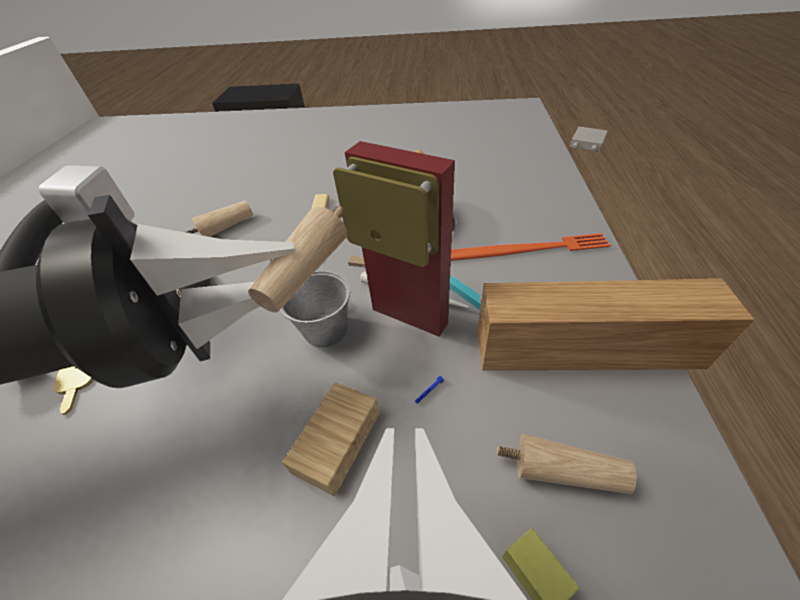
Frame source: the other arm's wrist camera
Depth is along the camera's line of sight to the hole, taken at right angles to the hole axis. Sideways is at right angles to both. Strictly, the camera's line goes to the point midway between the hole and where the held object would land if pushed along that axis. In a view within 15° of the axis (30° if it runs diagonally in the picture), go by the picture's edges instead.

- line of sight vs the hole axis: 50.4 degrees
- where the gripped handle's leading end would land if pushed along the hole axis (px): [349, 202]
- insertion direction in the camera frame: [0.50, -0.65, 0.57]
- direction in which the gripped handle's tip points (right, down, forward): [0.43, -0.74, 0.52]
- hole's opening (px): [375, 235]
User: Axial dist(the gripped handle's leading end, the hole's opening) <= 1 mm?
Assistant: no
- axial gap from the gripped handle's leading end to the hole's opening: 8 mm
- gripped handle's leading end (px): [340, 210]
